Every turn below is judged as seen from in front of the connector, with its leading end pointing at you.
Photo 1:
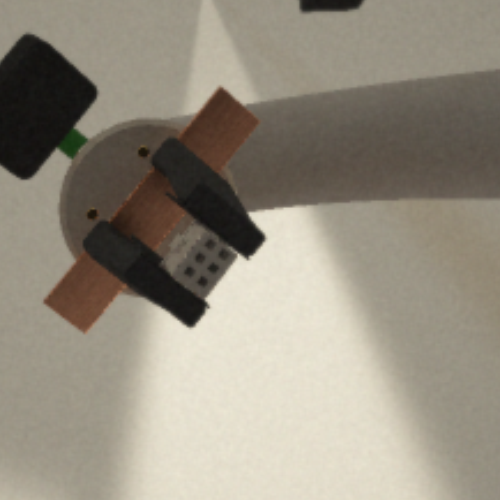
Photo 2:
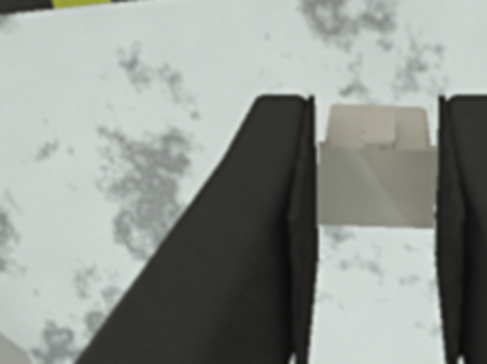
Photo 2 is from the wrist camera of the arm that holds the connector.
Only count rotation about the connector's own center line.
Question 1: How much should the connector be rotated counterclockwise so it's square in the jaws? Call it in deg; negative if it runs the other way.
-2
